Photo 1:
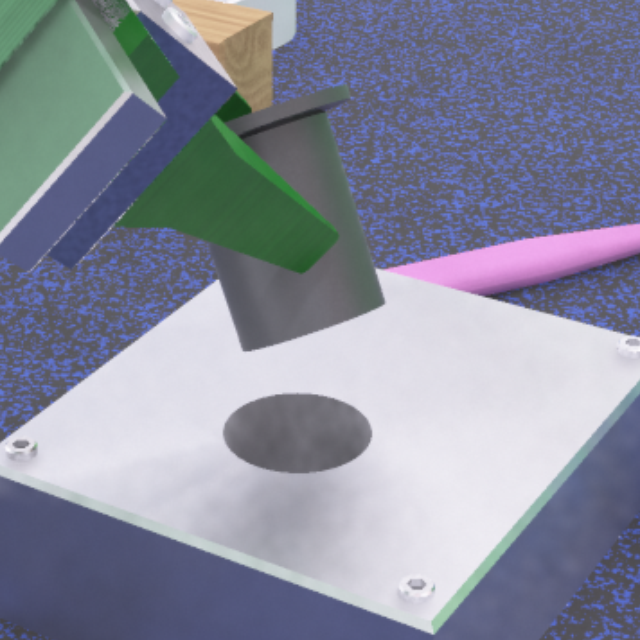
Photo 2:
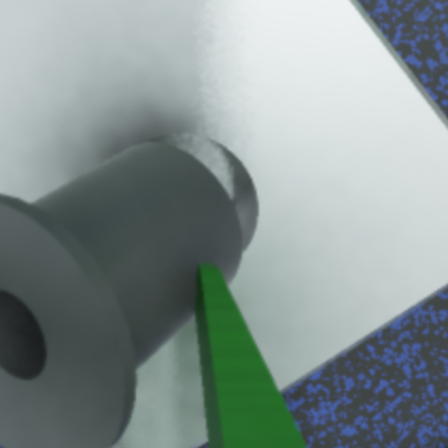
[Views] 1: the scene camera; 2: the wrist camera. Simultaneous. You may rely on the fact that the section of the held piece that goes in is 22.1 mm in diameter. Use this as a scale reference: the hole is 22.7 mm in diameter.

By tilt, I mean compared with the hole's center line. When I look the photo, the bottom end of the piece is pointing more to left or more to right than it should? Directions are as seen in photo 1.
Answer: right

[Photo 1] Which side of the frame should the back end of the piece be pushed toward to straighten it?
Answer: Right

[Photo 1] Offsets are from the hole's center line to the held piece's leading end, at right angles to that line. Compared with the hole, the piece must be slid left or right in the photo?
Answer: Left

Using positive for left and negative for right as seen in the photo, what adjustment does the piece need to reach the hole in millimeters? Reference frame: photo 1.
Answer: +2.1 mm

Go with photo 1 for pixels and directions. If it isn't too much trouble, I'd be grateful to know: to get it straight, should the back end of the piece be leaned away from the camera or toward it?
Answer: Toward

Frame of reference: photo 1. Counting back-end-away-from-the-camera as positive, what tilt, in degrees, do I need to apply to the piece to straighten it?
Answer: -24.8 degrees

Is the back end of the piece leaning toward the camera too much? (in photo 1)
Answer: No

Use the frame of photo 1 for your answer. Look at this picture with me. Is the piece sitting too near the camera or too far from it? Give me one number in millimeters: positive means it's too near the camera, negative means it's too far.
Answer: -2.4 mm
